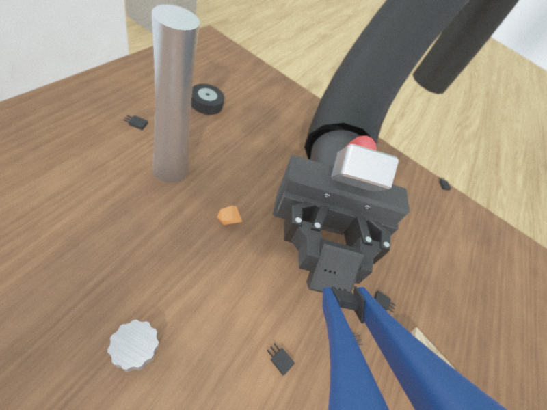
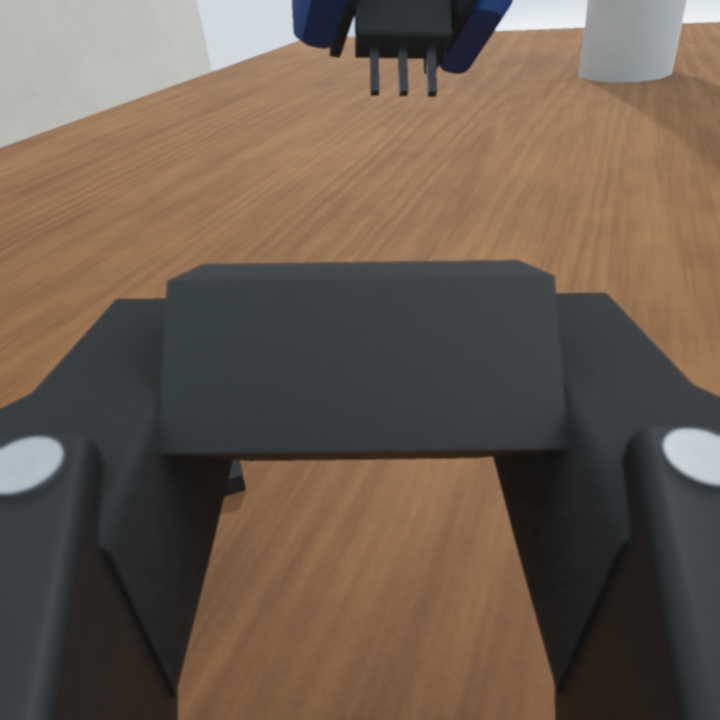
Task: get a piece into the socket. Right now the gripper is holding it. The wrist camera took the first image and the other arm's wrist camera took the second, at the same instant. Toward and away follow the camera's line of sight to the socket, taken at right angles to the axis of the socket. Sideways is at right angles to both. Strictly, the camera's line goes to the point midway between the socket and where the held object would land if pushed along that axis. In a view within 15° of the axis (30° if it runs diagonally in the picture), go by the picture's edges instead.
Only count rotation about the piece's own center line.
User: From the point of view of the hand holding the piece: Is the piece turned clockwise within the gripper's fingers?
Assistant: yes
